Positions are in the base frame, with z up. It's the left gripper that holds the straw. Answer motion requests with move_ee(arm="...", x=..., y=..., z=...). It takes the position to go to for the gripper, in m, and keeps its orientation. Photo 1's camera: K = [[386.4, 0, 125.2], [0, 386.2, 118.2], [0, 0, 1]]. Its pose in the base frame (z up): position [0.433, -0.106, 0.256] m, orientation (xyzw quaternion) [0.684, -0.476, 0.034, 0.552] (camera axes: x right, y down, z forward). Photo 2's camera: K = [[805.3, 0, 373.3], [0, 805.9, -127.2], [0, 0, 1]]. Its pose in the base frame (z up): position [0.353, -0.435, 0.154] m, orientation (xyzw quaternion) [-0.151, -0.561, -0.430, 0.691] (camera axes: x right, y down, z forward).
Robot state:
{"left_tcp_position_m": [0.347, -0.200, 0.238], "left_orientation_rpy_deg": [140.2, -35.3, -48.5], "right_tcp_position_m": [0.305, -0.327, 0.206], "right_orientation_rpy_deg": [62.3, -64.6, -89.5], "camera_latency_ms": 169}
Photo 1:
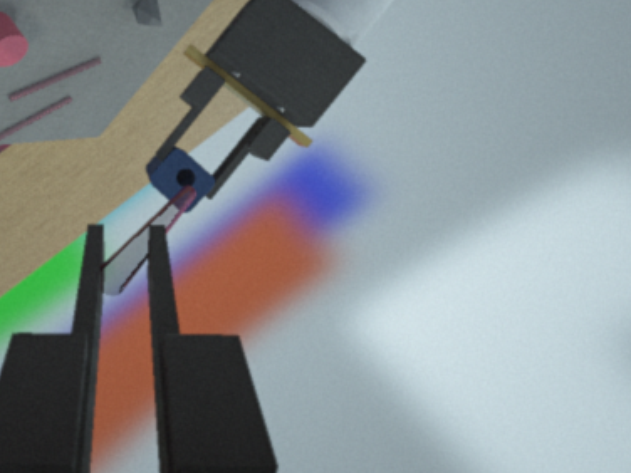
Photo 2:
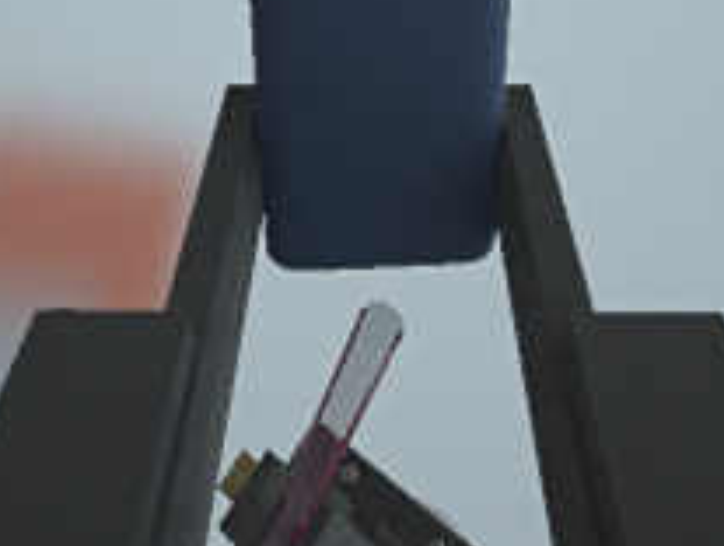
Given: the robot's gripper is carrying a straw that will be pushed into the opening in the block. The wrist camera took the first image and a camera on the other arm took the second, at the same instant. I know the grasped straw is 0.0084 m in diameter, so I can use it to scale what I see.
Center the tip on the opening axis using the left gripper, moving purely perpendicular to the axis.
move_ee(arm="left", x=0.352, y=-0.202, z=0.237)
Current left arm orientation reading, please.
[140.2, -35.3, -48.5]
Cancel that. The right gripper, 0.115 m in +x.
move_ee(arm="right", x=0.420, y=-0.327, z=0.206)
